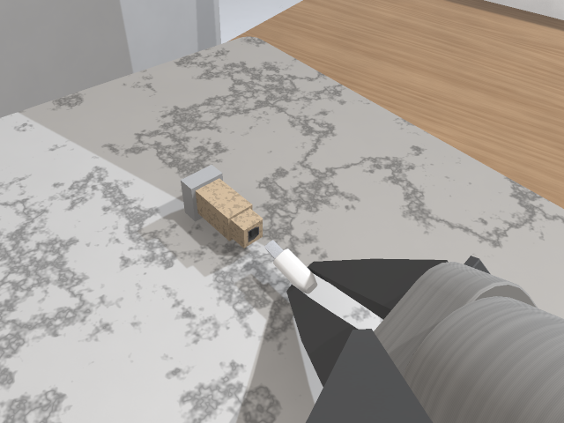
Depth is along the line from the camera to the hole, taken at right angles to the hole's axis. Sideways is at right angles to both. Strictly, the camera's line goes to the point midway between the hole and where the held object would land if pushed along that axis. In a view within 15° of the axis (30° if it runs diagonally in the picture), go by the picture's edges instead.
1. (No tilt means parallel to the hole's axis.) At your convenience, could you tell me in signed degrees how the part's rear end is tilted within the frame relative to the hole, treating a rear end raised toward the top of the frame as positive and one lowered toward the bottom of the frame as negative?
-5°

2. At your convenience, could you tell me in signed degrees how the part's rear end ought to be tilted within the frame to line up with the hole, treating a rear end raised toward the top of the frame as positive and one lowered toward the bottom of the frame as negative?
+5°

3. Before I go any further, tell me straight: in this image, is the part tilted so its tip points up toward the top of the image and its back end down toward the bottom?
Yes

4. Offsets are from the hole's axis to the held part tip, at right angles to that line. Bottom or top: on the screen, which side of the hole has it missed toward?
top

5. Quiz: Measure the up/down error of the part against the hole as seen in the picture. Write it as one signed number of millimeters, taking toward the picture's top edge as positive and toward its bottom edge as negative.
+1 mm
